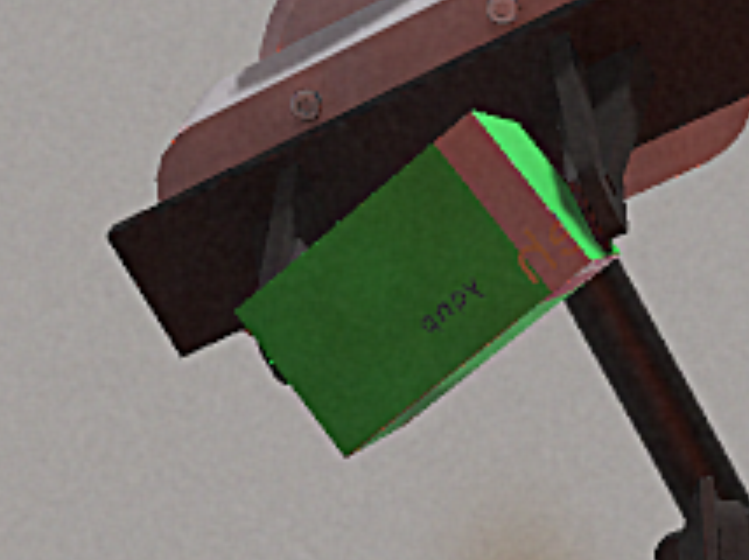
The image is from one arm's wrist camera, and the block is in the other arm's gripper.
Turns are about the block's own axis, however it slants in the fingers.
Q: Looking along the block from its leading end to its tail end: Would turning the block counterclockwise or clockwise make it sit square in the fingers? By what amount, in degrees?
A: clockwise, 14°

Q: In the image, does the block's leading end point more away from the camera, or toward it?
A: toward
